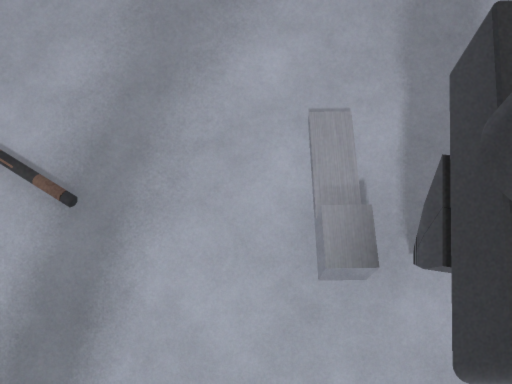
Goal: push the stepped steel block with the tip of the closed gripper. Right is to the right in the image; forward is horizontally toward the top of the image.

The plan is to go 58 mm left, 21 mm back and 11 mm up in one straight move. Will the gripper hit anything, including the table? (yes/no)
yes
